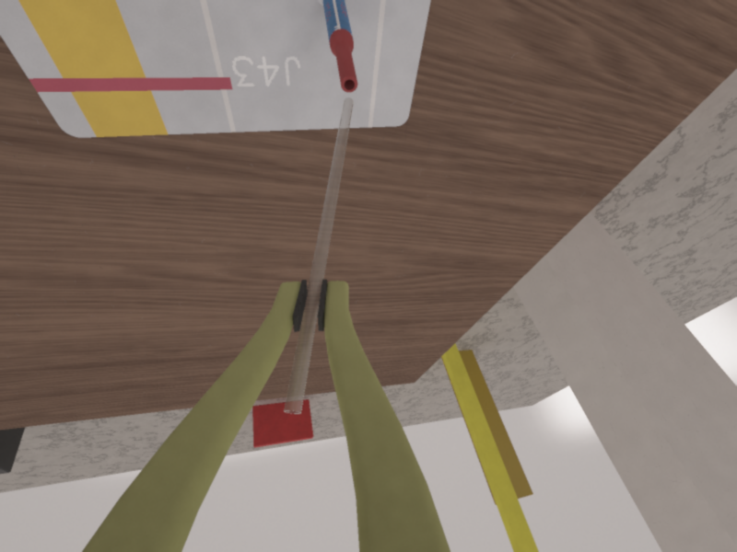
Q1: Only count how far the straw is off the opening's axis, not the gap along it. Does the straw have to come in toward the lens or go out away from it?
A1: in

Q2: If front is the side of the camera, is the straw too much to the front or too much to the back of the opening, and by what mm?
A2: Too much to the back, 2.0 mm.

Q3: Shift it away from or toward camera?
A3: Toward

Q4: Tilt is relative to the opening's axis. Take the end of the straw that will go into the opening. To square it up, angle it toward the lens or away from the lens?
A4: Toward the lens

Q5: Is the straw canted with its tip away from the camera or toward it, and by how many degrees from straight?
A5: Tip away from the camera, 3°

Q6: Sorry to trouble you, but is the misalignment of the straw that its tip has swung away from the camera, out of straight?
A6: Yes

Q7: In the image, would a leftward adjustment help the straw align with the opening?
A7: No

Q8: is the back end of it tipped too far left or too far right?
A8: left

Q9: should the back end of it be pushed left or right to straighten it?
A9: right

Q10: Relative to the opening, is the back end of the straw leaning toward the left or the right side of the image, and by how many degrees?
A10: Toward the left side, 12 degrees
